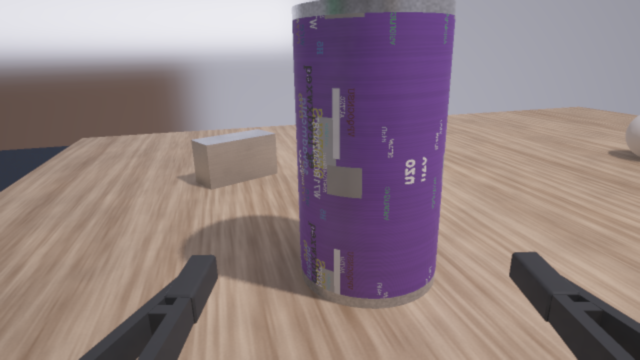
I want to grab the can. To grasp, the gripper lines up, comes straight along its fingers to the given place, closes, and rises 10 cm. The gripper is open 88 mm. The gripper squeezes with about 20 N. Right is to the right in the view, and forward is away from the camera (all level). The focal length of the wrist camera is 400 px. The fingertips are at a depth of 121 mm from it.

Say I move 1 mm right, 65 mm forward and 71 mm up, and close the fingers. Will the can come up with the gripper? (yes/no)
yes
